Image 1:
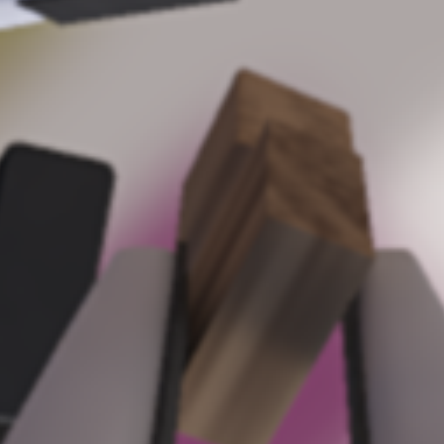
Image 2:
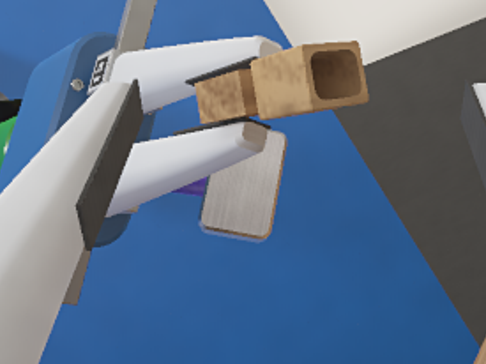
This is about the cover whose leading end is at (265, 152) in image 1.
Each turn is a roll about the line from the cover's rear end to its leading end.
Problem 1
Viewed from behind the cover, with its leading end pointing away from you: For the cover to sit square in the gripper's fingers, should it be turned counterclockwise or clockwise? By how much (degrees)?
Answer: 25° counterclockwise
